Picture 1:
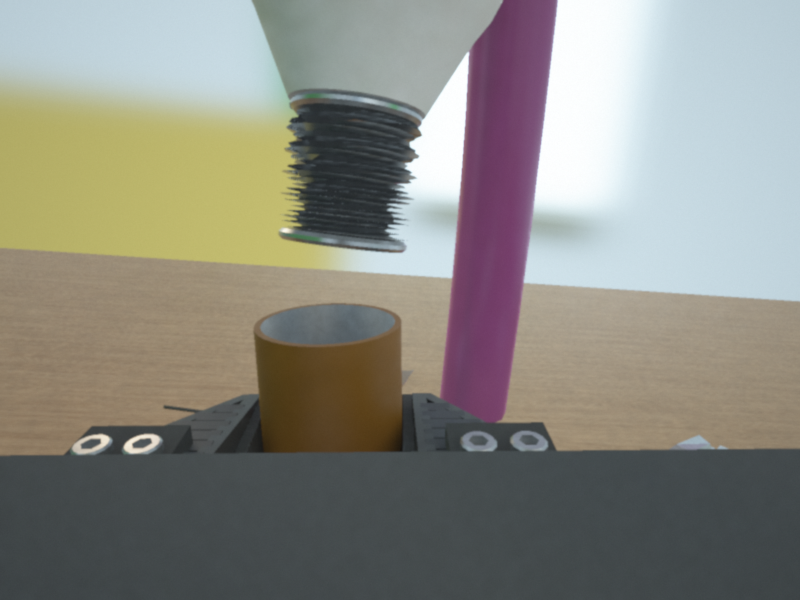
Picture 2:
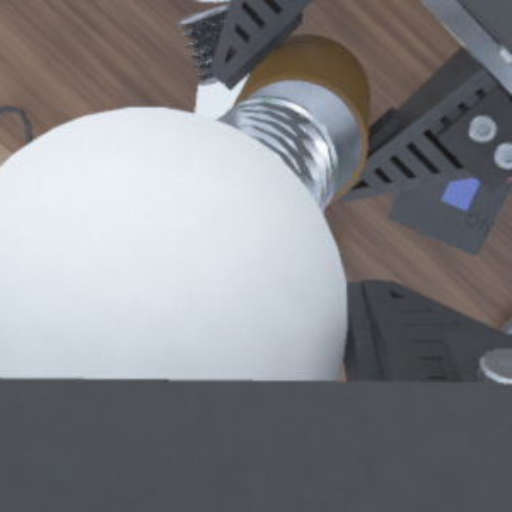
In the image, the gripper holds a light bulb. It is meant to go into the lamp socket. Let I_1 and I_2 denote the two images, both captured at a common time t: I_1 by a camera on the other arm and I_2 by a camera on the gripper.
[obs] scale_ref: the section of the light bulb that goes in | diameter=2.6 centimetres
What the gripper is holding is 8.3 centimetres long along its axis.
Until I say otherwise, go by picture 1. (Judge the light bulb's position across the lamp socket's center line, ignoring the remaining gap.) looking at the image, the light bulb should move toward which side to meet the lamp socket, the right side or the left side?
the left side

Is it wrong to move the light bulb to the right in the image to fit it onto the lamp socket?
Yes

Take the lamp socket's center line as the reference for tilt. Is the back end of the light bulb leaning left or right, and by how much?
Right, 8°

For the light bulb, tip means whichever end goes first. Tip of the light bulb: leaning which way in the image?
Left

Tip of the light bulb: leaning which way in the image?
Left

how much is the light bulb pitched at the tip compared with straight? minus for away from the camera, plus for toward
+6°
